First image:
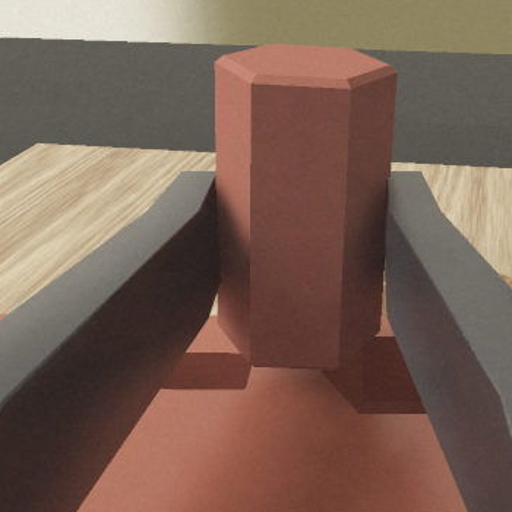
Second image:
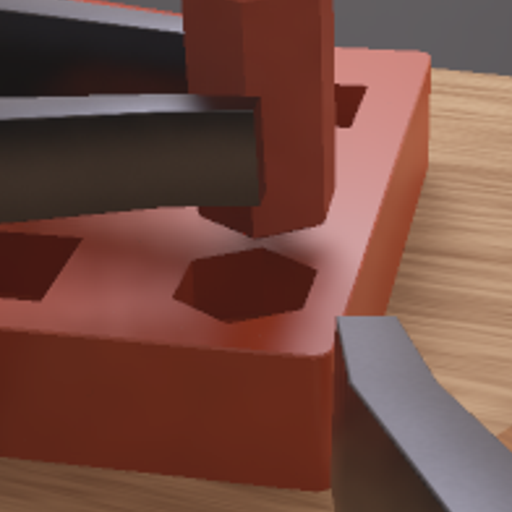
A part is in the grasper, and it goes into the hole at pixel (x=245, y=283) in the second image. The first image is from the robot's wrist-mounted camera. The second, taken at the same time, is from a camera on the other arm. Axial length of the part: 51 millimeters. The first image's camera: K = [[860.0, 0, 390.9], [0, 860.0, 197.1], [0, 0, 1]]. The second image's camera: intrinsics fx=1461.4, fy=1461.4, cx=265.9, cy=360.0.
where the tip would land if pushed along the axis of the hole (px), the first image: [300, 369]
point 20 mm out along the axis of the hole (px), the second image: [241, 193]
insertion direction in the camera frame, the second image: [0.04, 0.83, 0.55]
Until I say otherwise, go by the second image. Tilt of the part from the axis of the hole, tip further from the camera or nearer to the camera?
further
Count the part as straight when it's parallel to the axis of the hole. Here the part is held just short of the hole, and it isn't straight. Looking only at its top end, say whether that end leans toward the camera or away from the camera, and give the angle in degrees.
Toward the camera, 3°
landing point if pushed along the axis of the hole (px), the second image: [269, 238]
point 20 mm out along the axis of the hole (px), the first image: [402, 277]
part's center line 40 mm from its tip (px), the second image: [259, 22]
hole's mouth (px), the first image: [401, 372]
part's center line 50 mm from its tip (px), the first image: [306, 68]
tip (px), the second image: [268, 205]
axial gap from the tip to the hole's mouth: 7.8 mm
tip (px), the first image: [299, 333]
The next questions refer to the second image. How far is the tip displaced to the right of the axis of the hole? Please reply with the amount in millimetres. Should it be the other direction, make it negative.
5.2
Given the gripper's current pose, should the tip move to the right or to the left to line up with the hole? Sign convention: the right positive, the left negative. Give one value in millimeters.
-5.2
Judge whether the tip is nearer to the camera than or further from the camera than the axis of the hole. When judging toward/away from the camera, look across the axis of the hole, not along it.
further
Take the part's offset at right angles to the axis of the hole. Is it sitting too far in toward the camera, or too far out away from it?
Too far out away from it
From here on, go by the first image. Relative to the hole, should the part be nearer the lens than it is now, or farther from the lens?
Nearer
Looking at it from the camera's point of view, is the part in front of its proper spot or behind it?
behind
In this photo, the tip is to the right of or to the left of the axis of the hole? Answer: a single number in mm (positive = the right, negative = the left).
-19.0
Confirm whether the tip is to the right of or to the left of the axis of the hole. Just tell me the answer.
left
